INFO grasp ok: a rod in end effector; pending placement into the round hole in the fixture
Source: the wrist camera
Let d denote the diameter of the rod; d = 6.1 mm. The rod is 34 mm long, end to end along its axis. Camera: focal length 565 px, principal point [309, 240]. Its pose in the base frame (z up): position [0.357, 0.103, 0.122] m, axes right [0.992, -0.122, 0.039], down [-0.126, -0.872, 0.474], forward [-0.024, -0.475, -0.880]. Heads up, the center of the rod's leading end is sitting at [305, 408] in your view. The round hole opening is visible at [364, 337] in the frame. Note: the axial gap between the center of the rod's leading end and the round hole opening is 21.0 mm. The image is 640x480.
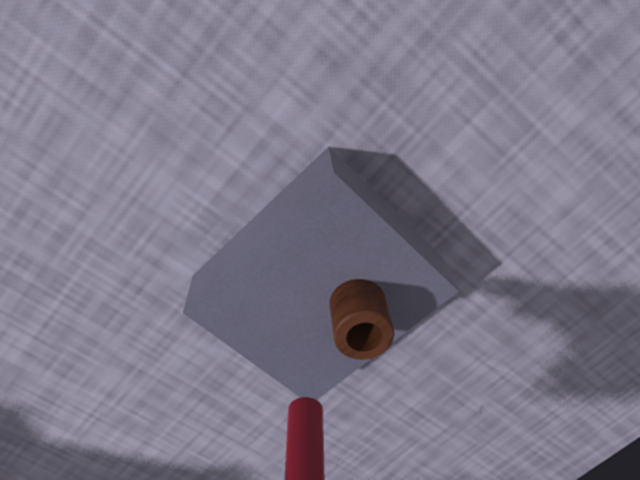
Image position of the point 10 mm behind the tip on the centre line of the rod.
[304, 455]

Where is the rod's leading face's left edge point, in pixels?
[290, 409]

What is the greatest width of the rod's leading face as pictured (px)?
30 px

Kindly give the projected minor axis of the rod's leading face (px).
22 px

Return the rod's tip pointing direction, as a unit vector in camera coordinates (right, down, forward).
[0.00, -0.48, 0.88]

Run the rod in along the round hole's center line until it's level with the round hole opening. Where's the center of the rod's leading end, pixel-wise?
[302, 333]

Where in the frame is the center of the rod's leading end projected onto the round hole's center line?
[379, 411]

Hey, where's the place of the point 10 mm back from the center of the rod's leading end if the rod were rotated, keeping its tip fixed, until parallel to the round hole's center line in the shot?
[307, 454]

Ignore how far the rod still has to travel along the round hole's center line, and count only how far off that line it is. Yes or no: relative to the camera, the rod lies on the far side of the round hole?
No

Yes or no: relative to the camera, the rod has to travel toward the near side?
No

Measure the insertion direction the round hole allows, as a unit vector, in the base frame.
[0.00, 0.00, -1.00]

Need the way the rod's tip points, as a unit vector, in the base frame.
[0.04, 0.01, -1.00]

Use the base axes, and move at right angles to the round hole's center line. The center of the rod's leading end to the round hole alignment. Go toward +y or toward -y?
-y

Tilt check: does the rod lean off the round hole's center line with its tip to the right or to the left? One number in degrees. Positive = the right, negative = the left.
3

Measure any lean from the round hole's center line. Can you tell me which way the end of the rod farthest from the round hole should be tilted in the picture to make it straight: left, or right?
Right

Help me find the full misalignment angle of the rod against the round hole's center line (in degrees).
3 degrees
